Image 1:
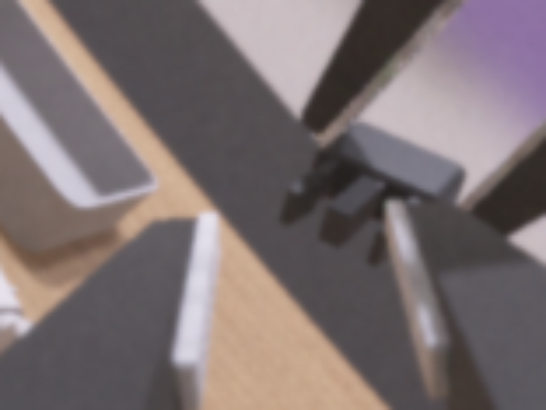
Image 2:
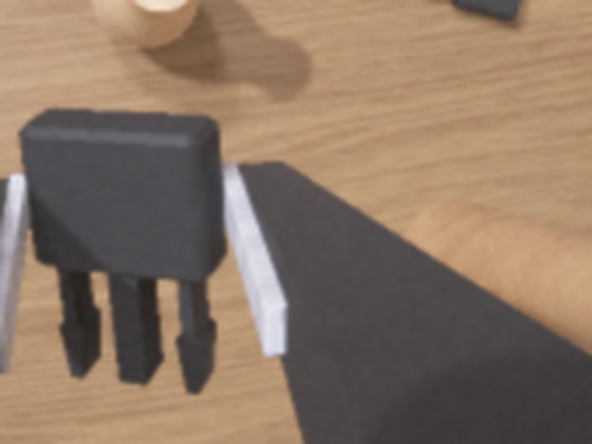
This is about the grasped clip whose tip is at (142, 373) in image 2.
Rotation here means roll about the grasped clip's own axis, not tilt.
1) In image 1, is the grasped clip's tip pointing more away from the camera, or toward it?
toward
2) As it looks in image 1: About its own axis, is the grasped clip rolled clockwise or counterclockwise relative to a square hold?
counterclockwise
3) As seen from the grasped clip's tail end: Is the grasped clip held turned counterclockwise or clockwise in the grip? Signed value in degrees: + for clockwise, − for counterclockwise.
24
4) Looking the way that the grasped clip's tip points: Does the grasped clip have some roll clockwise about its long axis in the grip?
yes
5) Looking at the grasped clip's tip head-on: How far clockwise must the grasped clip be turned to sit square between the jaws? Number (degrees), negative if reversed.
24
